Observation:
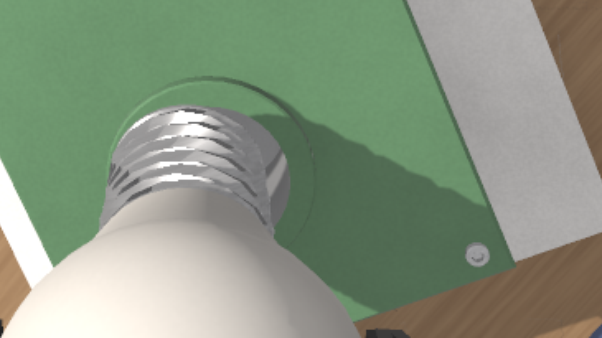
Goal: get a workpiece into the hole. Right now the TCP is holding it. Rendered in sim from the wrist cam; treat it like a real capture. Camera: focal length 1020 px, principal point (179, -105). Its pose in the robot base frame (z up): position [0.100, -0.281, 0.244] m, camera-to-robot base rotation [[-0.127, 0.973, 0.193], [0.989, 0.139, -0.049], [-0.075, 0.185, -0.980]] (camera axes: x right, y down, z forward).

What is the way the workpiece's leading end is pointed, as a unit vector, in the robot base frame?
[-0.08, -0.07, -0.99]
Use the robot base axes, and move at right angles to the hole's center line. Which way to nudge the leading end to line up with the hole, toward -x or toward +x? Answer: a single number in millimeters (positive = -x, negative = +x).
-5.7
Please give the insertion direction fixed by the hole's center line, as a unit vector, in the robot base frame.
[0.00, 0.00, -1.00]
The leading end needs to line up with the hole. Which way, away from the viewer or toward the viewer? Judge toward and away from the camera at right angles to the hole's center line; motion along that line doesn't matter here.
away
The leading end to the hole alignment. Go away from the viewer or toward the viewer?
away
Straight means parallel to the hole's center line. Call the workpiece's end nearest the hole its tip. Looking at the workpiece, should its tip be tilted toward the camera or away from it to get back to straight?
away
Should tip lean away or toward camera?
away
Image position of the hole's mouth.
(210, 181)
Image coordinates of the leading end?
(187, 171)
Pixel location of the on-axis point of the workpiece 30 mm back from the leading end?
(184, 288)
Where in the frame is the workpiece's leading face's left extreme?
(115, 164)
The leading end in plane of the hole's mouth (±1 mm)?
no
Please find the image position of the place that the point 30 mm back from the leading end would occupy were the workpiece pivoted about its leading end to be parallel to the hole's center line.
(172, 271)
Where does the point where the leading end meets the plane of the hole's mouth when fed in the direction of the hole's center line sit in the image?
(190, 147)
